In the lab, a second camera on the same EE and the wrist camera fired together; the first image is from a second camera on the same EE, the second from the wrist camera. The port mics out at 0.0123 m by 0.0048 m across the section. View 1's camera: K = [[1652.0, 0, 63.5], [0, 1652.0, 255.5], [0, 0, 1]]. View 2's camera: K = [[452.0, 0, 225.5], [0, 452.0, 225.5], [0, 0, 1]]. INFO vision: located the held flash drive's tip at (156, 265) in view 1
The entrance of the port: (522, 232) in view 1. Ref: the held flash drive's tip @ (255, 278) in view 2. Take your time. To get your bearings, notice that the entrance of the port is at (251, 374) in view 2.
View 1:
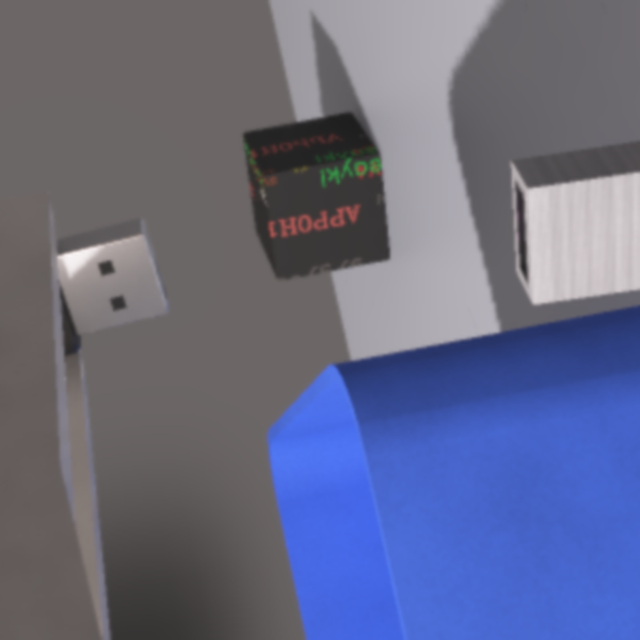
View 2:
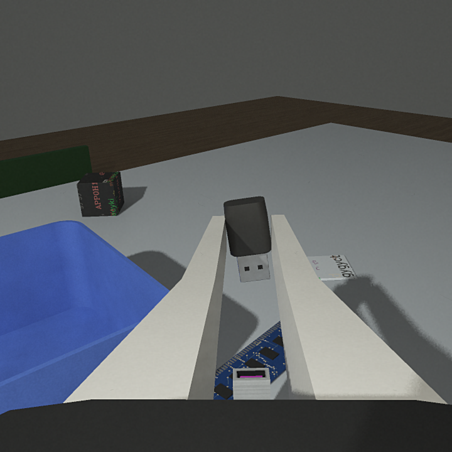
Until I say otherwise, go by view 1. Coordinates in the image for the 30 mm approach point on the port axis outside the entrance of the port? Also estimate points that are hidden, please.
(277, 268)
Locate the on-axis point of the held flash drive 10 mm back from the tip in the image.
(79, 285)
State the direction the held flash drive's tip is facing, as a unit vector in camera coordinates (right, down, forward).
[0.96, -0.25, -0.15]
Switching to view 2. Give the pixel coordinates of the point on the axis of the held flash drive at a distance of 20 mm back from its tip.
(248, 232)
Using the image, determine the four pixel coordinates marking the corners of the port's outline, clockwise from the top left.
(236, 370), (264, 370), (265, 377), (236, 377)
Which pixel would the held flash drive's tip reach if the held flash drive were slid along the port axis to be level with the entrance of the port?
(256, 372)
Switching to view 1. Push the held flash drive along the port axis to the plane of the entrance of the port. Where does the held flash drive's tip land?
(519, 211)
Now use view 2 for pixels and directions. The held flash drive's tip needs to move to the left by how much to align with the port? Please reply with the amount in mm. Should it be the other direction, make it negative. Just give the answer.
2.4
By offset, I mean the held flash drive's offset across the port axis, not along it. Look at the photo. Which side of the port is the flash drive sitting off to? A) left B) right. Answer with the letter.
B
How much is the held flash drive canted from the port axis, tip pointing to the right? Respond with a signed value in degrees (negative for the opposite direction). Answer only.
7.1
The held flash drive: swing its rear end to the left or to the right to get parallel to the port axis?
right
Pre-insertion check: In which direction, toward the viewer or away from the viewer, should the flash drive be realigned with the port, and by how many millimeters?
Toward the viewer, 1.1 mm
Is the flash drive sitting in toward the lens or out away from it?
out
